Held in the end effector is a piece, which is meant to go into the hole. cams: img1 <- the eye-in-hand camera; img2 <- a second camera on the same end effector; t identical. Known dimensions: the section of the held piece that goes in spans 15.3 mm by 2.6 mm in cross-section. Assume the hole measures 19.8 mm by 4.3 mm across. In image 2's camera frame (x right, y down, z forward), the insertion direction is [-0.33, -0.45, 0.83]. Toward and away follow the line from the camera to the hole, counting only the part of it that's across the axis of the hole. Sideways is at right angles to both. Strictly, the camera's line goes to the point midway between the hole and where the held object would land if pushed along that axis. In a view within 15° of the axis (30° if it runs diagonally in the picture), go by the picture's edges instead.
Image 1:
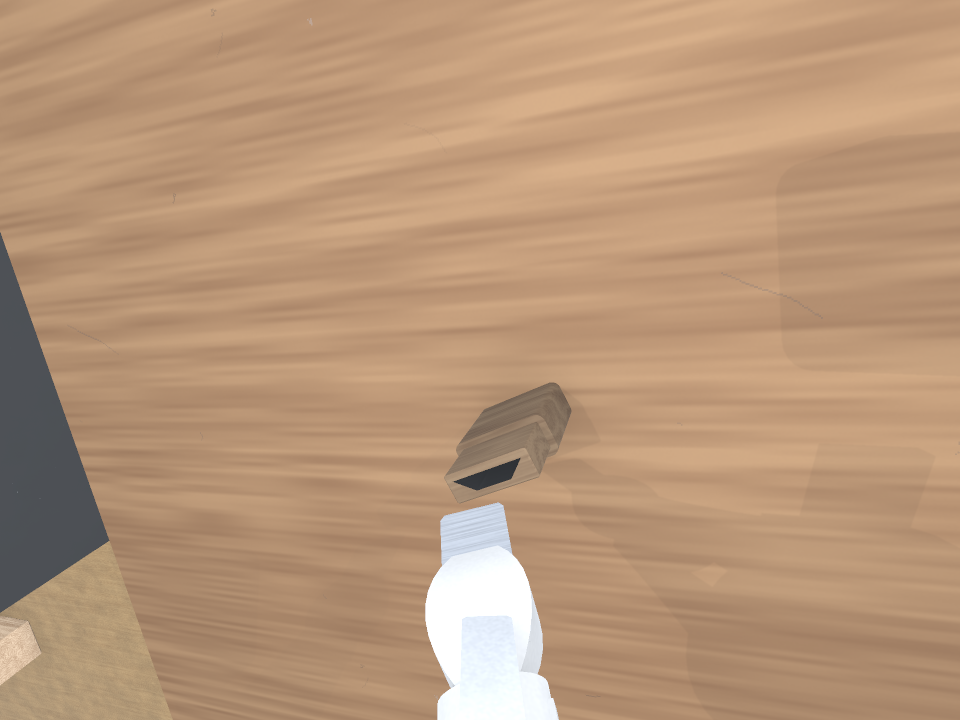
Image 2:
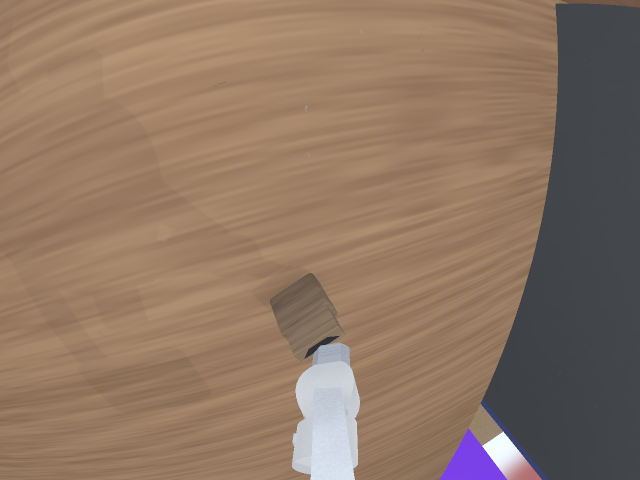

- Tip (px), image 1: (472, 512)
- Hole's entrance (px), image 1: (489, 477)
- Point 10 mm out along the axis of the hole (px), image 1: (477, 499)
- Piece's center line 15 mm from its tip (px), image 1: (478, 562)
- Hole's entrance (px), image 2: (320, 345)
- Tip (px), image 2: (330, 346)
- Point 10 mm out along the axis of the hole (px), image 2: (327, 361)
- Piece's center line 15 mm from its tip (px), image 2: (329, 369)
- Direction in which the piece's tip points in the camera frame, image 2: [0.05, -0.32, 0.95]
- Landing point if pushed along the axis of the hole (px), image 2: (324, 335)
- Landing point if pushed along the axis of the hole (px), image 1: (481, 496)
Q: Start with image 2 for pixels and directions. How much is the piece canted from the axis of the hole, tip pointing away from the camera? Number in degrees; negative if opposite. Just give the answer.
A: +17
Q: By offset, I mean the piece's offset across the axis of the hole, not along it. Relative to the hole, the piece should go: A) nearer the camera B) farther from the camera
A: B
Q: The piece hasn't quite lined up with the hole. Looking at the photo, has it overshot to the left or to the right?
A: It has overshot to the right.
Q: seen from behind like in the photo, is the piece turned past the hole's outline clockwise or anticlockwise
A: clockwise
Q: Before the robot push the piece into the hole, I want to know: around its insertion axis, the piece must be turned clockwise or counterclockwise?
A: Counterclockwise
